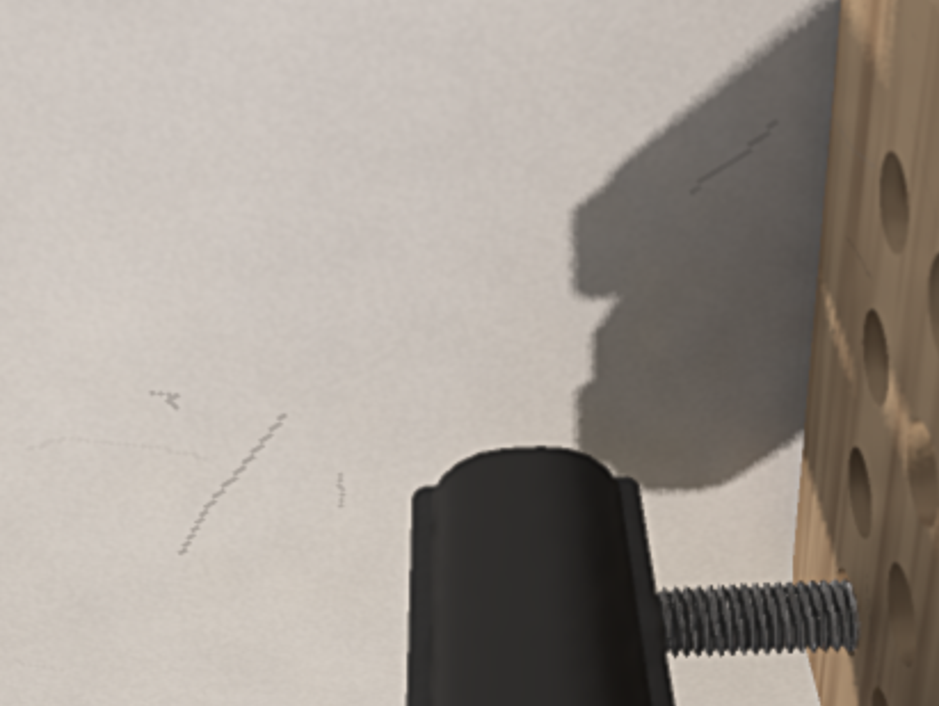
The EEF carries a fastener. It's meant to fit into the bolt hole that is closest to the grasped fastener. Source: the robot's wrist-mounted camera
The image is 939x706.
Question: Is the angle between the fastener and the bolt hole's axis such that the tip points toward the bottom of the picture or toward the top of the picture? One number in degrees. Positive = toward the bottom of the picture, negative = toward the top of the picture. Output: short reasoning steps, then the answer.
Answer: Tip at (851, 614)
10 mm back along its center line: (732, 619)
If it were straight, that would be at (732, 619)
The difference has a component of 0.4 px toward the top of the picture
At about 12.48 px/mm, that's 0.4 / 12.48 = 0.0 mm
Its back end leans asin(0.0 / 10) = 0° that way
Answer: 0
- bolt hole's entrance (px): (846, 611)
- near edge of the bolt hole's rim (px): (855, 611)
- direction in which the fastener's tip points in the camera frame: [1.00, -0.05, -0.04]
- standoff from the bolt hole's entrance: 0.2 mm
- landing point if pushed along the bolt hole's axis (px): (853, 614)
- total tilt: 0°
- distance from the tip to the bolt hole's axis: 2.8 mm
